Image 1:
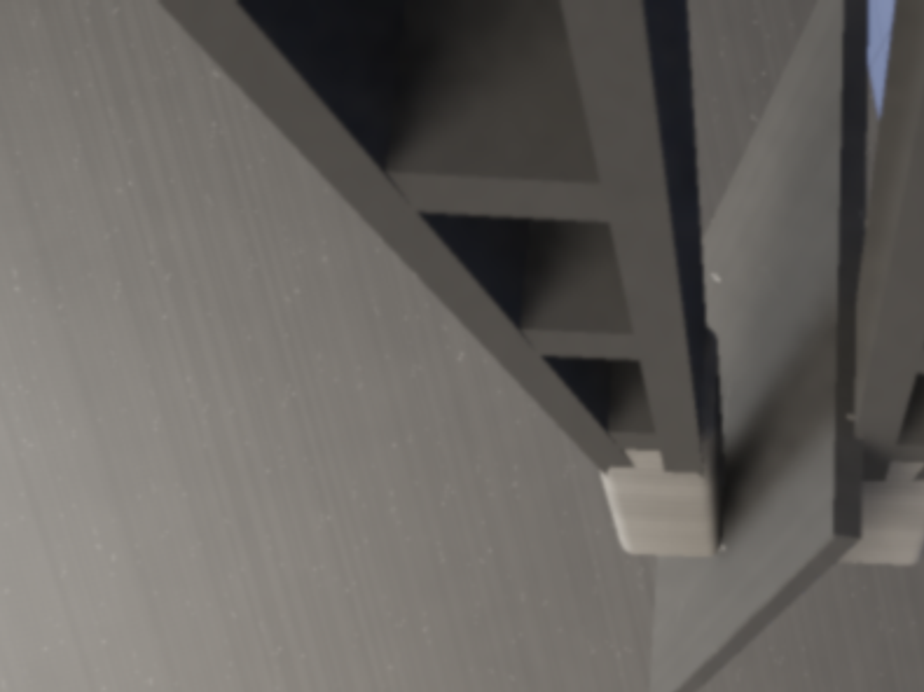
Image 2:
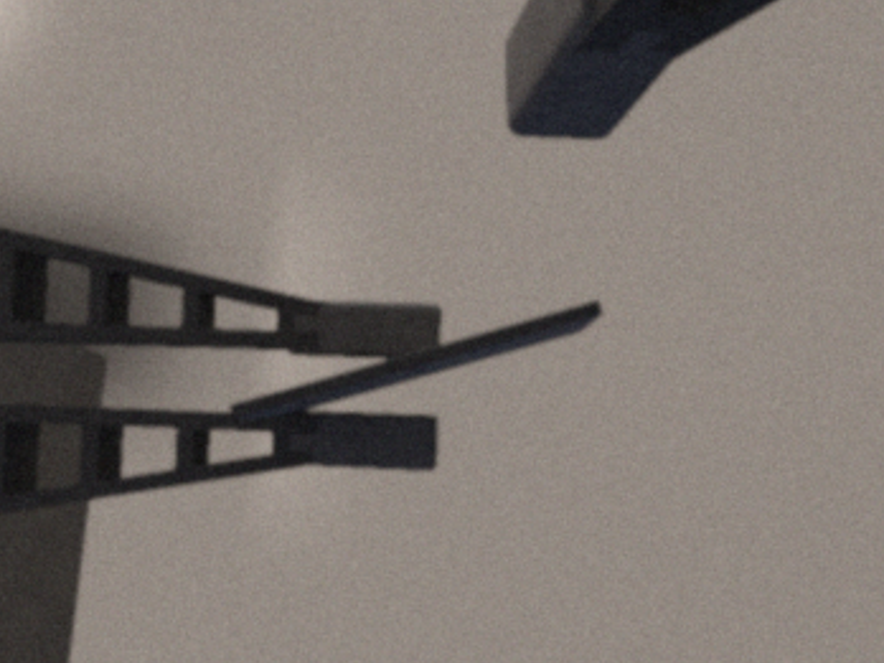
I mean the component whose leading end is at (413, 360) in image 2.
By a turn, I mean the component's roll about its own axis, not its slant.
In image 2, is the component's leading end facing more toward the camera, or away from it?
toward

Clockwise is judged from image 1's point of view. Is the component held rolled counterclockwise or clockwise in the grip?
clockwise
